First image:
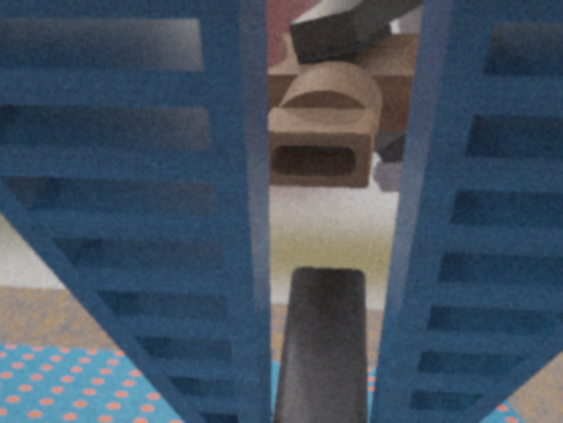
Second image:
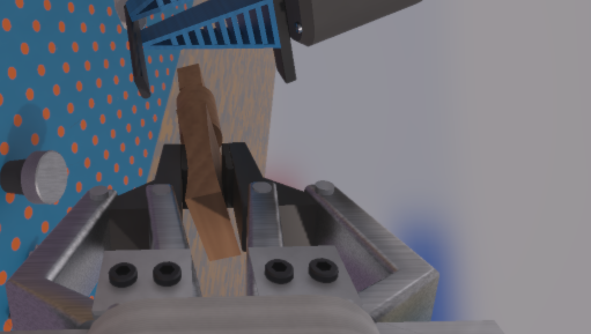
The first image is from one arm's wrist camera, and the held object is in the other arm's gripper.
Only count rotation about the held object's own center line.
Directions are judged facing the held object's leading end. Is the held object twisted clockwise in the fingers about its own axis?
Yes

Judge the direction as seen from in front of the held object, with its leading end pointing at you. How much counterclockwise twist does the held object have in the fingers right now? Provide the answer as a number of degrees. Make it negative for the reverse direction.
-13

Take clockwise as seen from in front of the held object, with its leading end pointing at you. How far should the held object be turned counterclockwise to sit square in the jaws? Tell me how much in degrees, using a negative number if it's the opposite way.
13
